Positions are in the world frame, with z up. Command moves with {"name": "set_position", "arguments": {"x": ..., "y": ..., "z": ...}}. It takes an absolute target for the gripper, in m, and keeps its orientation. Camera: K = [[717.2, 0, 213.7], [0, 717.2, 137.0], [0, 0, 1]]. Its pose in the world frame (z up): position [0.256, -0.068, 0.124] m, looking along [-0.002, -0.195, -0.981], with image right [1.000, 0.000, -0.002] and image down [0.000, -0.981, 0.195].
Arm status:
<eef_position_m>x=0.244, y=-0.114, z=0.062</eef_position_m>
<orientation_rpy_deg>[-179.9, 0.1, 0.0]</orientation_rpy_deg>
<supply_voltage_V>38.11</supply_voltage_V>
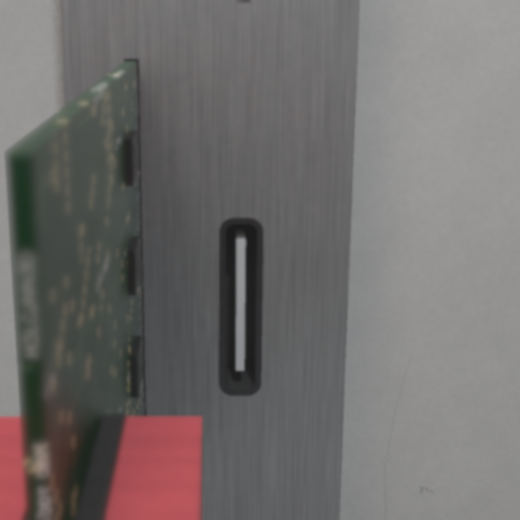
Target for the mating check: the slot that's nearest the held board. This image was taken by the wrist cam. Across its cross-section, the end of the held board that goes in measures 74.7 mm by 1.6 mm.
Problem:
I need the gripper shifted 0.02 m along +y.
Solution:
{"name": "set_position", "arguments": {"x": 0.244, "y": -0.094, "z": 0.062}}

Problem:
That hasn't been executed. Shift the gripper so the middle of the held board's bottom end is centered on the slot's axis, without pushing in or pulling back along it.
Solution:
{"name": "set_position", "arguments": {"x": 0.244, "y": -0.114, "z": 0.062}}
